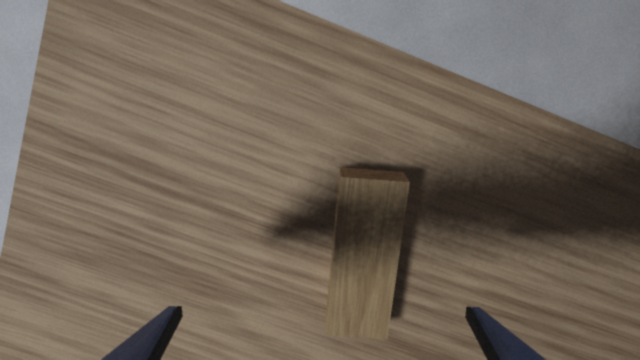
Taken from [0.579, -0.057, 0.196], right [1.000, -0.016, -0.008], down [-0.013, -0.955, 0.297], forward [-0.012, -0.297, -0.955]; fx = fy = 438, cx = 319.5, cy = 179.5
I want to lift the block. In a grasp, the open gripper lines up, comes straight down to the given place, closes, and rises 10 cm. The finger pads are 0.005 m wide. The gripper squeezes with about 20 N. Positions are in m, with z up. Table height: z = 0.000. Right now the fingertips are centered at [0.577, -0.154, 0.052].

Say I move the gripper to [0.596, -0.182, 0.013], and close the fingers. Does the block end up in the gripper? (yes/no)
yes

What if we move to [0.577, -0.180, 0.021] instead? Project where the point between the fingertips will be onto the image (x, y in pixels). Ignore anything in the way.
[324, 320]

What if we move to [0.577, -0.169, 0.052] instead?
[324, 344]

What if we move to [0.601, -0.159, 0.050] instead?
[386, 319]

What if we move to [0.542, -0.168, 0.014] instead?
[249, 289]
